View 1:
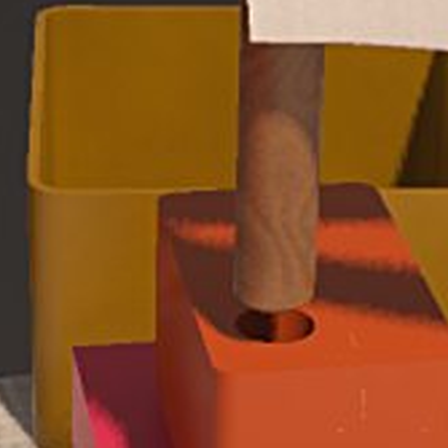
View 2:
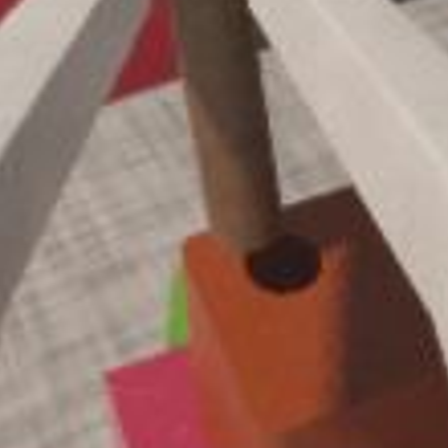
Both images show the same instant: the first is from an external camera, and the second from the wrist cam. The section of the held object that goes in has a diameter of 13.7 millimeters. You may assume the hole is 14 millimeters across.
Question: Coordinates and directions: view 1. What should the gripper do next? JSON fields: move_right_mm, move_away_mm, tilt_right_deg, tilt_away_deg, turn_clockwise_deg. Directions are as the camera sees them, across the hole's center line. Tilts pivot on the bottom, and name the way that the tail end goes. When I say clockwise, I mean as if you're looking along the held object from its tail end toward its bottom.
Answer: {"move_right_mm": 0.4, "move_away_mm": 5.9, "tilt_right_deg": 0, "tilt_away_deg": 4, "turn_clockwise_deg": 0}
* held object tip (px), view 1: (273, 296)
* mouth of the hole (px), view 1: (275, 324)
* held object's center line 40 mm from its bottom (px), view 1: (281, 83)
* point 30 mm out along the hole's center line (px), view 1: (279, 166)
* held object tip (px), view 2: (247, 228)
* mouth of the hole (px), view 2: (283, 263)
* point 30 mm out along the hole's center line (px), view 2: (272, 121)
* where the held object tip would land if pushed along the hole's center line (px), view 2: (250, 266)
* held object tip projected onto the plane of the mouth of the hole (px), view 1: (272, 340)
